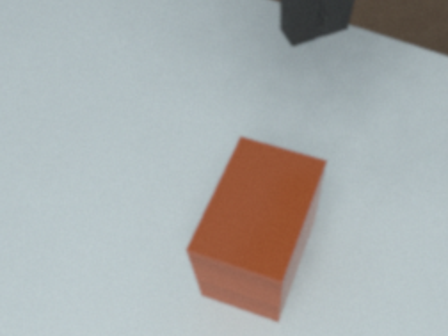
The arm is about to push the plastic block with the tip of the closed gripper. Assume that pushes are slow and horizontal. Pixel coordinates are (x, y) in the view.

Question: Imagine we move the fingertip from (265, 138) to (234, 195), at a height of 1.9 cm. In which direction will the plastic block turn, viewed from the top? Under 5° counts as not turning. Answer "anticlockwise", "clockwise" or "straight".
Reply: anticlockwise

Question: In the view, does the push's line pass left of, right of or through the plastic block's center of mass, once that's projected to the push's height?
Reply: Left of it

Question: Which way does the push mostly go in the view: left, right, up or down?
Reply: down
